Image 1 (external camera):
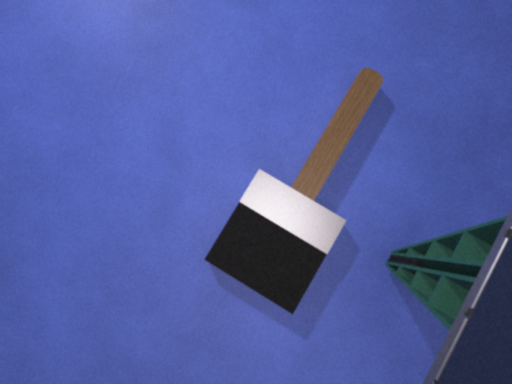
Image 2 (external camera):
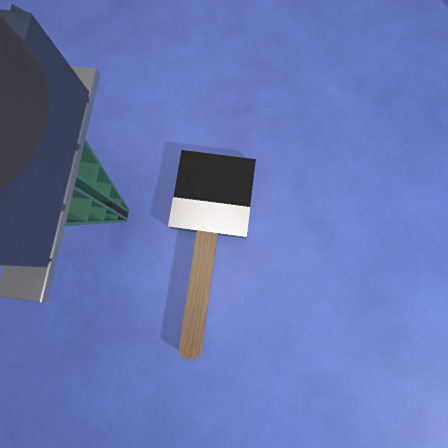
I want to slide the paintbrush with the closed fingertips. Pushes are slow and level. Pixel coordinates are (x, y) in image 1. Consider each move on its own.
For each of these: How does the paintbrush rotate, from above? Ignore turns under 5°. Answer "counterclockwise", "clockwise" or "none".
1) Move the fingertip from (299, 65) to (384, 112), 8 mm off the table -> clockwise
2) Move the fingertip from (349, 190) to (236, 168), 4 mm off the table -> counterclockwise
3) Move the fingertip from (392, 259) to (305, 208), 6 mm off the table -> none
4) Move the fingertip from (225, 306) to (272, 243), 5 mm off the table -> none
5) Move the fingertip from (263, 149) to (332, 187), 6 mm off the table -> clockwise
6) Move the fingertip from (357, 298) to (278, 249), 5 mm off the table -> clockwise
